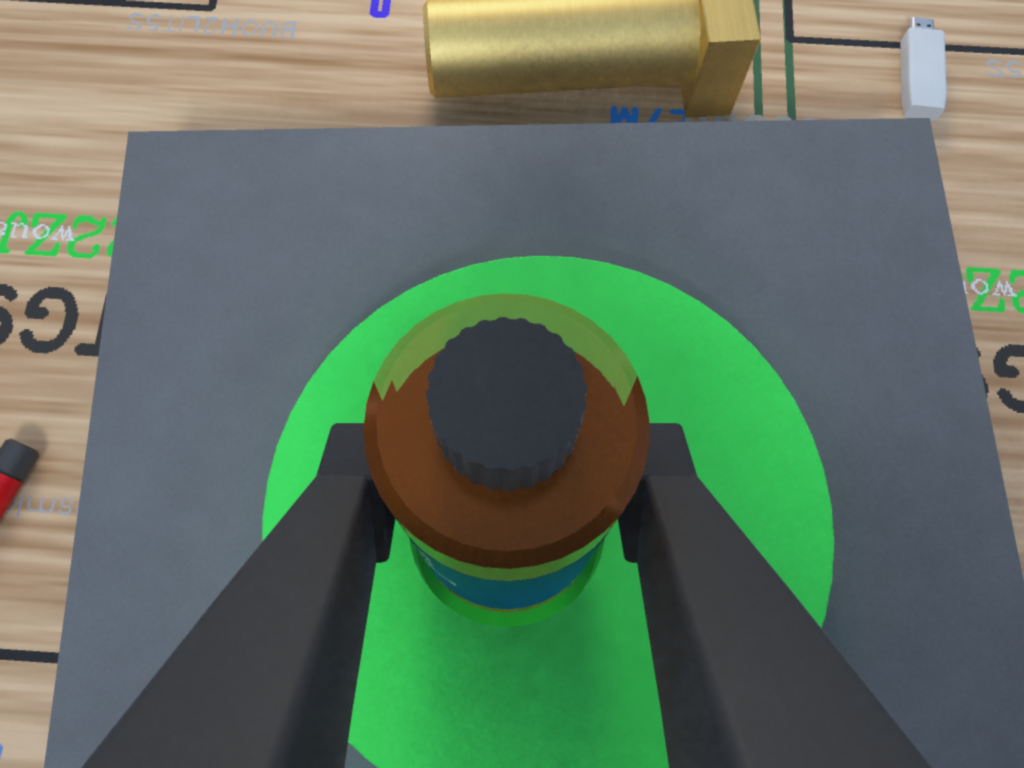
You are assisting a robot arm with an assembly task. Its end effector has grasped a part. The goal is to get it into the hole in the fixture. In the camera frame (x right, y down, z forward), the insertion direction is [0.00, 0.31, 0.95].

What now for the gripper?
It's lined up and straight, so push it straight in.

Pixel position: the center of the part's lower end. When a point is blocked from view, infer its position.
(506, 524)

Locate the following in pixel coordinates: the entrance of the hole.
(507, 525)

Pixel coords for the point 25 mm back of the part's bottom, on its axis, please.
(506, 503)

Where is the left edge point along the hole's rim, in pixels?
(409, 525)

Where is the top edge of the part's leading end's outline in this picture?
(506, 450)

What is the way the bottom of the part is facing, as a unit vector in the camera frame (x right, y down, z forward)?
[0.00, 0.31, 0.95]

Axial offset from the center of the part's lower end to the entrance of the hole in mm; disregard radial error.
Unclear when looking along the axis: roughly 0 to 15 mm. A side view would settle it.

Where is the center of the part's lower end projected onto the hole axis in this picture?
(507, 520)

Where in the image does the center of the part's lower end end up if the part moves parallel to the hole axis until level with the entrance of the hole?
(506, 529)
